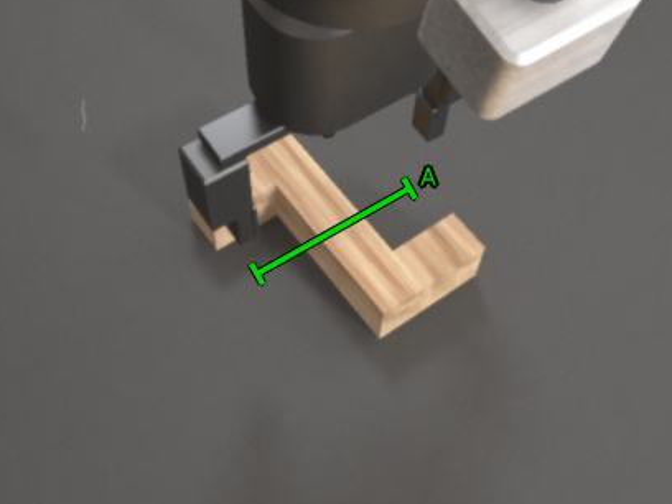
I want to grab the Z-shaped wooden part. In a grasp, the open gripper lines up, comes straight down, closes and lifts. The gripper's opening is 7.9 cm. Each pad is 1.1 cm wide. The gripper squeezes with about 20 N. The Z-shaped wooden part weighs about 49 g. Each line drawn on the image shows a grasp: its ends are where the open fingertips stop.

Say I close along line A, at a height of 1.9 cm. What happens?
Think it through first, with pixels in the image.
Open fingertips: (256, 273) and (409, 188)
Way in: clear.
The fingers overlap it by 0.5 cm from their tips.
Width at the pads: 2.0 cm
Once gripped, the pads press on it head-on.
Weight: about 49 g
Center of mass: (332, 232), 0.3 cm horizontally from the middle of where it's gripped
The pads can hold that.
Answer: It's held firmly, and lifts cleanly.
